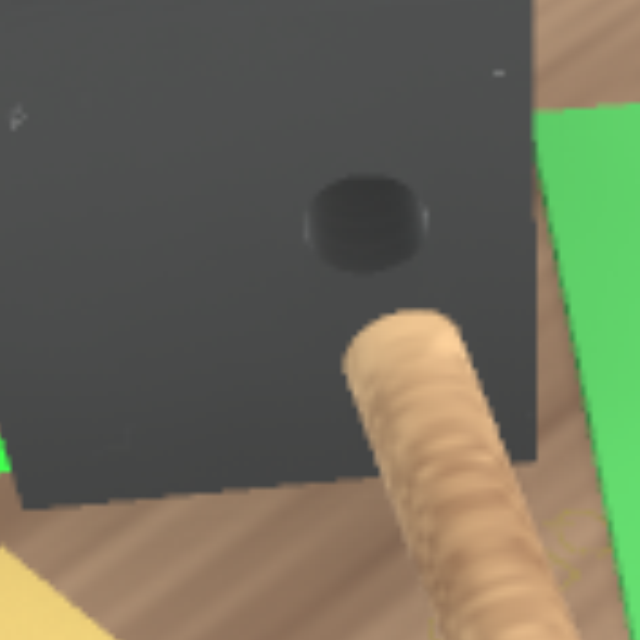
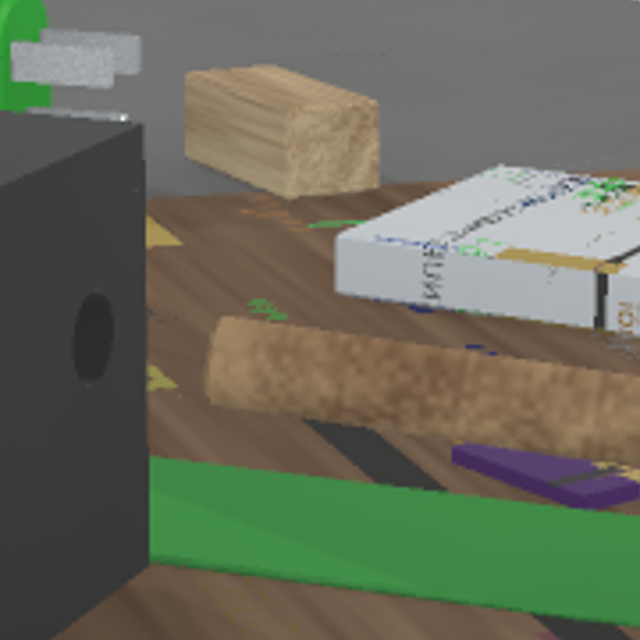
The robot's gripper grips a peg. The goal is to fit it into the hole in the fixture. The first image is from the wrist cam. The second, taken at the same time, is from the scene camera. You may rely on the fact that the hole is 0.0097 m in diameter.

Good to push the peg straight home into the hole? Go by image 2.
No. Swing the peg's rear end 12° toward the camera, pivoting on its tip. Move the peg 0.8 mm up in the image and 1.8 mm toward the camera. Then slide it straight in.
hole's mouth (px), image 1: (365, 225)
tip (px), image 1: (400, 348)
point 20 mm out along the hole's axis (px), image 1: (387, 412)
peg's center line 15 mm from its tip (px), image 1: (458, 503)
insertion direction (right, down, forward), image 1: [-0.13, -0.81, 0.57]
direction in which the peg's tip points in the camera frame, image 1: [-0.31, -0.82, 0.47]
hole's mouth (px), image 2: (93, 338)
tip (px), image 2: (212, 359)
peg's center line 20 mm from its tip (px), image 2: (409, 388)
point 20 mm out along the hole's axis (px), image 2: (279, 359)
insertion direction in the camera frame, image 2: [-0.95, -0.14, 0.30]
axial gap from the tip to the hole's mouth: 12.3 mm
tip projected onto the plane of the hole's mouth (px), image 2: (100, 346)
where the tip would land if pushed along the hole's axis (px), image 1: (386, 236)
